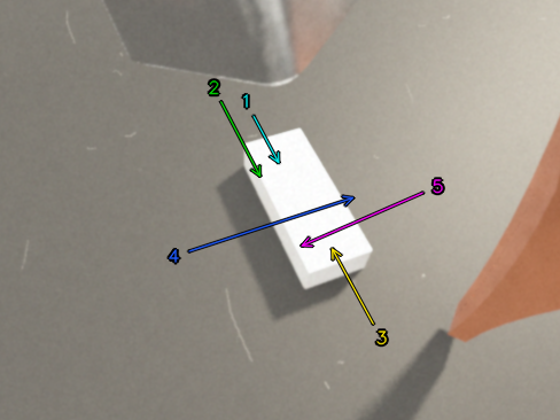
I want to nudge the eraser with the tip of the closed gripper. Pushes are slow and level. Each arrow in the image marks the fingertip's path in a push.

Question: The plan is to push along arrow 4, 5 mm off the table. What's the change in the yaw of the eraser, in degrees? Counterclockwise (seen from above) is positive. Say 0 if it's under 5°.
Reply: 42
